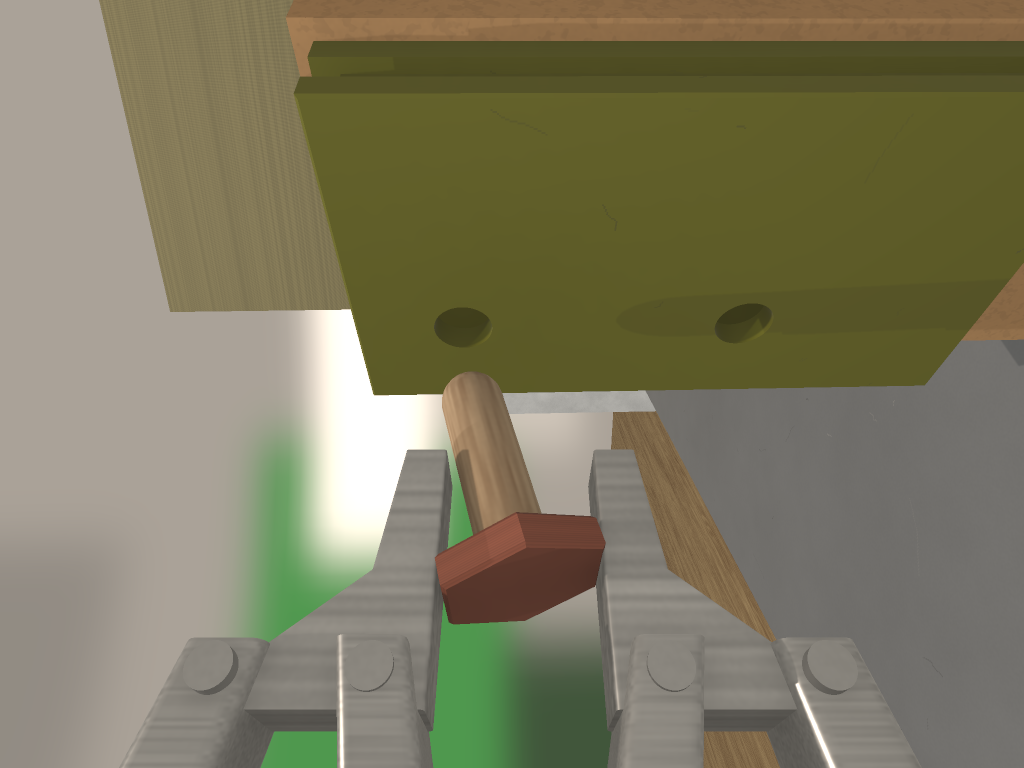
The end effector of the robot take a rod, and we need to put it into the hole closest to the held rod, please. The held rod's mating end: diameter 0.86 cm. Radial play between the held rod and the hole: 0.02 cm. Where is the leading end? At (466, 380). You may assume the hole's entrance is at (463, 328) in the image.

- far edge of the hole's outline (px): (462, 347)
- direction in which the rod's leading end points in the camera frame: [-0.26, -0.73, 0.63]
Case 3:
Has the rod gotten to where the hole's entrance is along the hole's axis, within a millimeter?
no
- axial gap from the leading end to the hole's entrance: 11 mm
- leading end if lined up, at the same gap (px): (461, 381)
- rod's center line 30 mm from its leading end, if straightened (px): (461, 583)
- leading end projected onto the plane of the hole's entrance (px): (467, 326)
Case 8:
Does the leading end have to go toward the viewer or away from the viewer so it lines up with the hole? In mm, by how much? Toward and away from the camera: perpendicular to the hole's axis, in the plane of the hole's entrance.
0 mm
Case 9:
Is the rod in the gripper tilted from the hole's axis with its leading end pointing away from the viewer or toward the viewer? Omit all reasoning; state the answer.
away
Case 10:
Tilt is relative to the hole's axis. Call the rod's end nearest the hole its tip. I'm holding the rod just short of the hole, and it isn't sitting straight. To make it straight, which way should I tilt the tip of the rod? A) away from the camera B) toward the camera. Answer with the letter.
B
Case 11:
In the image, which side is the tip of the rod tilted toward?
Left
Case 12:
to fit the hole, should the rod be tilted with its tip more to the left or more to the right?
right
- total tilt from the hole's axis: 13°
